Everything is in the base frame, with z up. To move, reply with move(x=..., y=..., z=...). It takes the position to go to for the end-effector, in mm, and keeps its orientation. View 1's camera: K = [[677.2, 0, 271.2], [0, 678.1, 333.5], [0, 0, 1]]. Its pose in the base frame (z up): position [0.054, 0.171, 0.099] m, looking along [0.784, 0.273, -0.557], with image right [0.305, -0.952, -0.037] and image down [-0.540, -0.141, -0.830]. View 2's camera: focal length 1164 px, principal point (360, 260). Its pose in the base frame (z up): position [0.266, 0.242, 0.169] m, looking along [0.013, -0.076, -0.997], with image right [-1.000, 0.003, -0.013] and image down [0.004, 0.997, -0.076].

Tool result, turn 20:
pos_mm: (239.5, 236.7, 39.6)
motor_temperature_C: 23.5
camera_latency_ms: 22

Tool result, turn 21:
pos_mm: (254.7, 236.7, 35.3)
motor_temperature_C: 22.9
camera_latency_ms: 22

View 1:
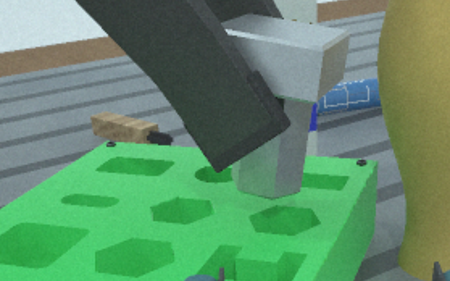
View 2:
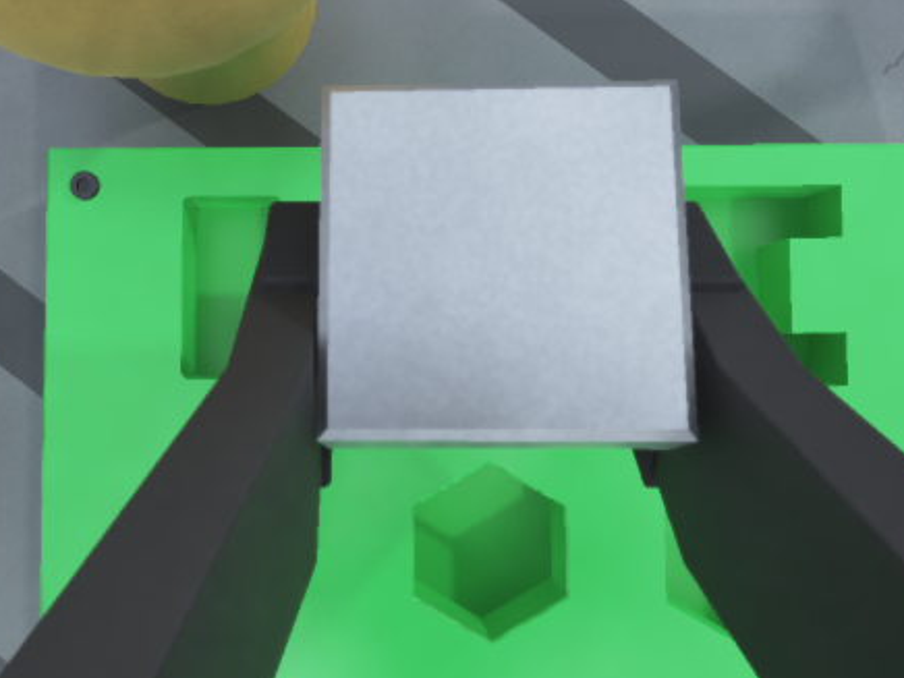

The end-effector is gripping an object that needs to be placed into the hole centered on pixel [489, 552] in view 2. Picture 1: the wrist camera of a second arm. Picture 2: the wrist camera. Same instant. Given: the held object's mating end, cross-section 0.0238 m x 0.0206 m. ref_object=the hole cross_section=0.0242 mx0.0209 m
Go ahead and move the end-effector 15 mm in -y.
move(x=254.7, y=221.7, z=35.3)

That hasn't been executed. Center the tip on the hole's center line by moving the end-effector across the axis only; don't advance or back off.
move(x=253.0, y=266.5, z=35.3)

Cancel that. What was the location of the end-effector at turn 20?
(239.5, 236.7, 39.6)
